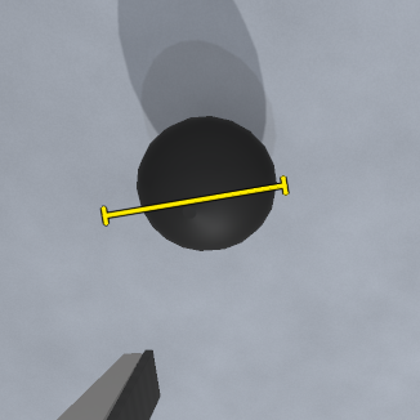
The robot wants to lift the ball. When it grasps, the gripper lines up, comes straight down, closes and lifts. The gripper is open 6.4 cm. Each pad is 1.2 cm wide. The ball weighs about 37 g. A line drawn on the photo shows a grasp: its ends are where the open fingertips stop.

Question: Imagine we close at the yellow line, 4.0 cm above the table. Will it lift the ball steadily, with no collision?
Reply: No
